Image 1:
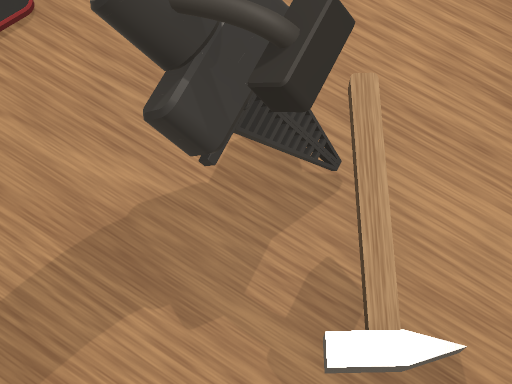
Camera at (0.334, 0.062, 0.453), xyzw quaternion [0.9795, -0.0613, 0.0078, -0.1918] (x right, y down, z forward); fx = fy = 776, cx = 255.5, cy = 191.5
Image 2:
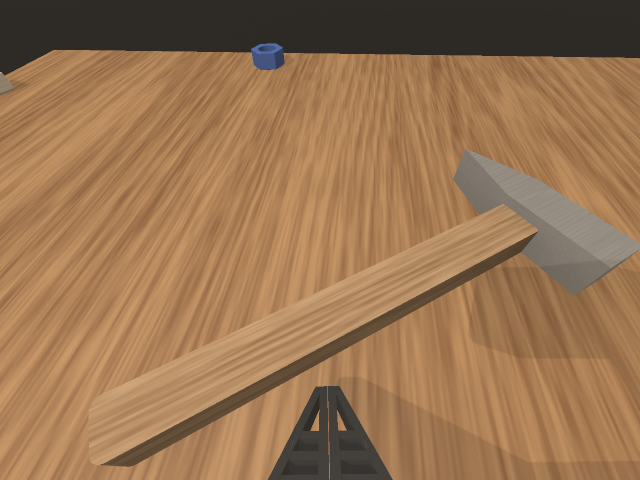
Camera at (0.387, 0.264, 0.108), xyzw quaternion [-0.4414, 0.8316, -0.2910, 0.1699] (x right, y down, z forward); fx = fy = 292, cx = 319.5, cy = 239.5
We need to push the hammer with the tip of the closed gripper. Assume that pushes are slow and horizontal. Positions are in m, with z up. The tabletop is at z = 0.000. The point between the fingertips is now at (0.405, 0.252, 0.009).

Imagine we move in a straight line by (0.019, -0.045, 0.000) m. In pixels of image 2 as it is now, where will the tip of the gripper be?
(394, 278)

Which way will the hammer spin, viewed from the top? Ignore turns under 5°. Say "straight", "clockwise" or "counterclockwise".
clockwise
